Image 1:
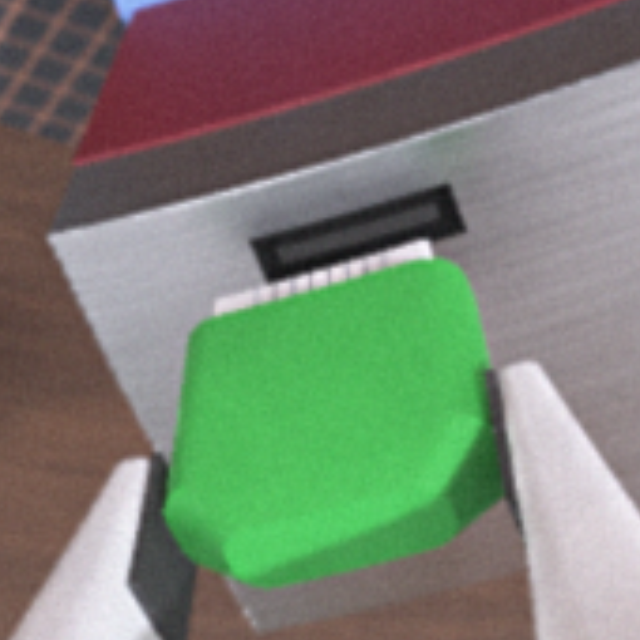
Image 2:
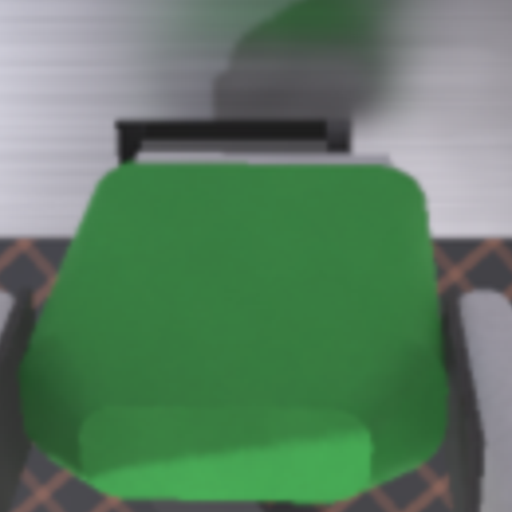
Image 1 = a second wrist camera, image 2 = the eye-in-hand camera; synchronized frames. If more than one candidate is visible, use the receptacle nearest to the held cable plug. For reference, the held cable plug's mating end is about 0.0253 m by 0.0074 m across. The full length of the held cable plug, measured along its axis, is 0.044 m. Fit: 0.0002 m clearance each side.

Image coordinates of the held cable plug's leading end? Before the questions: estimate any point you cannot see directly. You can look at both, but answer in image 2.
[265, 185]

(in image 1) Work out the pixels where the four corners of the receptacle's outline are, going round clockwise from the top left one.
[247, 239], [449, 181], [468, 232], [269, 289]

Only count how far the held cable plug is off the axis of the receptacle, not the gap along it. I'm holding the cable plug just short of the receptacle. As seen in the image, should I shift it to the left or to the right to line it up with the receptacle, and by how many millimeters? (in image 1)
To the right, 3.3 mm

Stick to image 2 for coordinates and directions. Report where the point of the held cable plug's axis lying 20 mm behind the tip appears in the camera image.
[250, 284]

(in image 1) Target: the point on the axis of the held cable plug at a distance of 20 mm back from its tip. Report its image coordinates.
[334, 392]

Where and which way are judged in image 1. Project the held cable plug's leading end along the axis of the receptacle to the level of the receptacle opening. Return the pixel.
[330, 251]

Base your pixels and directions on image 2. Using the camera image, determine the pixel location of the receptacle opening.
[234, 152]

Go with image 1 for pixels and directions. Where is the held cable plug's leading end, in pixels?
[330, 295]

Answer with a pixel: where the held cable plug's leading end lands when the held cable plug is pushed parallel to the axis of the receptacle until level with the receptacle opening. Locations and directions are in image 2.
[268, 144]

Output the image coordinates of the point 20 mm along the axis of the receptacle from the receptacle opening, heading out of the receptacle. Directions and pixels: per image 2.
[221, 238]

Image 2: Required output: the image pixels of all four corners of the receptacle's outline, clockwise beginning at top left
[114, 119], [352, 119], [351, 183], [119, 183]

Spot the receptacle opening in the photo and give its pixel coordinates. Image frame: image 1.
[358, 237]

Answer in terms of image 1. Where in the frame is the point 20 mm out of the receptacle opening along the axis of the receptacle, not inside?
[360, 325]

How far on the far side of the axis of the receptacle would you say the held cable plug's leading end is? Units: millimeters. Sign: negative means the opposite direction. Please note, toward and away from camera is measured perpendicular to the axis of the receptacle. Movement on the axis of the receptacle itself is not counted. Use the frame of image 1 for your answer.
2.1
